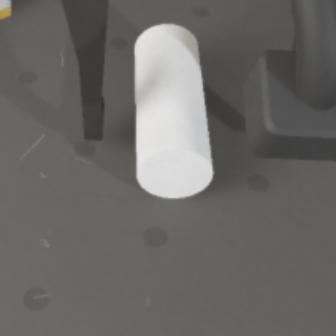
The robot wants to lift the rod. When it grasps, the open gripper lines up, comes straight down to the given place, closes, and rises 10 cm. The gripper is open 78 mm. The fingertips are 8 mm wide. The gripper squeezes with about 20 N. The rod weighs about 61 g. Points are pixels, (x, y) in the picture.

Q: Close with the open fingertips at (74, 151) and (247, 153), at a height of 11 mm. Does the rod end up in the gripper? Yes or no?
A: Yes
